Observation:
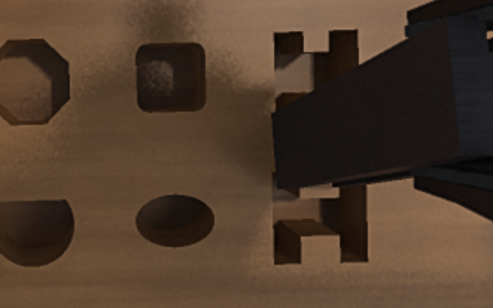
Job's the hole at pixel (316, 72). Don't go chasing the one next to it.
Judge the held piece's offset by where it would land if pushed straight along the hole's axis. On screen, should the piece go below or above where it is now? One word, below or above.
above

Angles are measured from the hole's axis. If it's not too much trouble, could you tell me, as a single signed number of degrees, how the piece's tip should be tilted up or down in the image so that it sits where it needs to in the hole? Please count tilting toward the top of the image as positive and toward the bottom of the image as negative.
+11°

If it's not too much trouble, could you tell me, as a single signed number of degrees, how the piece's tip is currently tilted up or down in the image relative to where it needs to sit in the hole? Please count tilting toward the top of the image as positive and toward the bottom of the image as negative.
-11°
